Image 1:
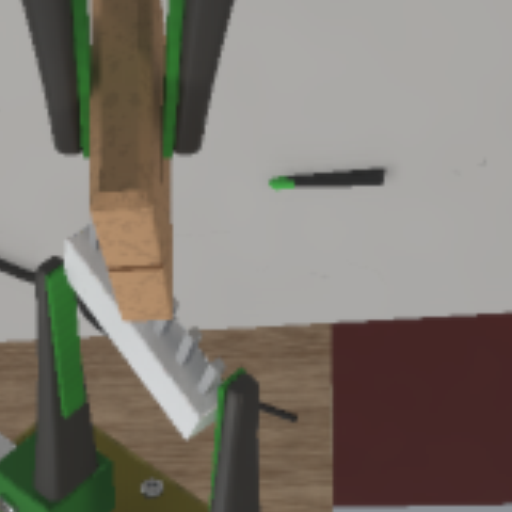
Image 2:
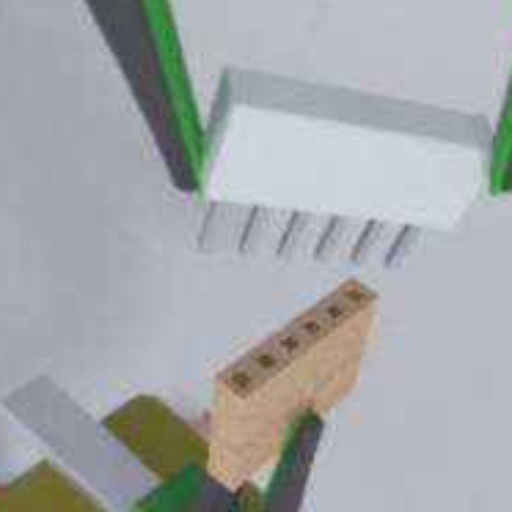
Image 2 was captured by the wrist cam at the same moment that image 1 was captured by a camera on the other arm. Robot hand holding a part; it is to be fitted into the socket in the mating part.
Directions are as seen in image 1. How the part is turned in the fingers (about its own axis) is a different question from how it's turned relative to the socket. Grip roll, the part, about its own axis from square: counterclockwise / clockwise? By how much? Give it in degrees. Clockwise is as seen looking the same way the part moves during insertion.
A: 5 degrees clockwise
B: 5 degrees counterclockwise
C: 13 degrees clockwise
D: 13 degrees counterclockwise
D
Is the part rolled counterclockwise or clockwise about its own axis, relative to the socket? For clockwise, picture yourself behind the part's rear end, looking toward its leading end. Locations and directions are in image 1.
clockwise
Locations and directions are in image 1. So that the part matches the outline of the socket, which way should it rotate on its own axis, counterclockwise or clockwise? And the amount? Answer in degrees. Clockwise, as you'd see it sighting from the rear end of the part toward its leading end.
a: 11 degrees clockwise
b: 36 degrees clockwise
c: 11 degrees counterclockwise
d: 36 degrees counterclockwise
d
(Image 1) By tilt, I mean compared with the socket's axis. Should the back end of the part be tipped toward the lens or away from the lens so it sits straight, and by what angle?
Toward the lens, 6°
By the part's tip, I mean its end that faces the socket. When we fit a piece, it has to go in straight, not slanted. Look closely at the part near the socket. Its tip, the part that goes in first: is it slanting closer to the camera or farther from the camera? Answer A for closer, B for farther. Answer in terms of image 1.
A
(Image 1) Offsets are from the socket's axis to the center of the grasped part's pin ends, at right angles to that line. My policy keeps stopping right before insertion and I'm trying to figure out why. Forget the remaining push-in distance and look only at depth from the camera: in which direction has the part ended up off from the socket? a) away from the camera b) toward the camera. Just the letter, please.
b
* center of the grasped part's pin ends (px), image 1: (159, 286)
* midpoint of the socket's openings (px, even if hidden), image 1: (146, 193)
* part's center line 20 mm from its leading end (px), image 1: (142, 339)
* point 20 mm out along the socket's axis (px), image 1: (162, 275)
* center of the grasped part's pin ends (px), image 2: (301, 256)
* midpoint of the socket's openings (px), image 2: (301, 333)
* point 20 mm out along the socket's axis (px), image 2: (321, 223)
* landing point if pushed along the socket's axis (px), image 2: (287, 345)
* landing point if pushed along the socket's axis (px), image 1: (146, 219)
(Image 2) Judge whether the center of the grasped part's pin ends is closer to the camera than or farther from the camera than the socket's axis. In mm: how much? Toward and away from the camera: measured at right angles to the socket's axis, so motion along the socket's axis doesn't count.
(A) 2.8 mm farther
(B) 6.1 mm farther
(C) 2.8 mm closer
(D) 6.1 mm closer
C
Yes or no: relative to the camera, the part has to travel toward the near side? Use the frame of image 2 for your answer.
No
